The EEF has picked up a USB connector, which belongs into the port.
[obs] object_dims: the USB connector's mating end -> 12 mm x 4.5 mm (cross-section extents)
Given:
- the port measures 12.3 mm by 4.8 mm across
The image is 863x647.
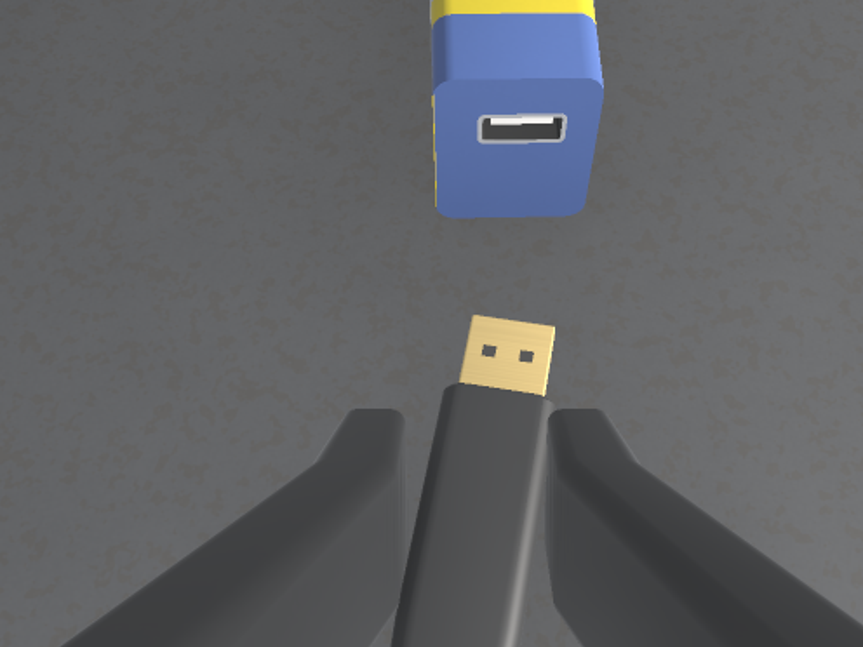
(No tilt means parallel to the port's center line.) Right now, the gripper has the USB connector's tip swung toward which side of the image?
Right

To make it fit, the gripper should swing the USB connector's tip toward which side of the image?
Left

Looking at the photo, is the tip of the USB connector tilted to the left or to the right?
To the right.

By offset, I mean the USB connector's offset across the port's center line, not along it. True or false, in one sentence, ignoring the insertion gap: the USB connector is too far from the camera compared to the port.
True, it is too far from the camera.

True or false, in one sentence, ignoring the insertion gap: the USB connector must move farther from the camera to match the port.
False, it must not move farther from the camera.

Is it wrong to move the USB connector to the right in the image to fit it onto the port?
No

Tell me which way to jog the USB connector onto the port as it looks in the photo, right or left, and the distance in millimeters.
Right, 3.2 millimeters
